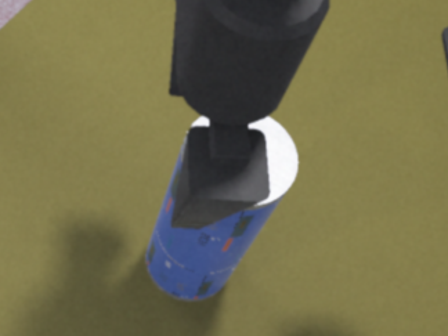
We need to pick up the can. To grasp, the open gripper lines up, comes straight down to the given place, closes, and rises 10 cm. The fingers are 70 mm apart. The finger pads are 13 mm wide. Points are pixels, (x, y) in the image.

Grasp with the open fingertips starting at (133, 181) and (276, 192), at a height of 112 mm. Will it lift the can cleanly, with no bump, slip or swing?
No
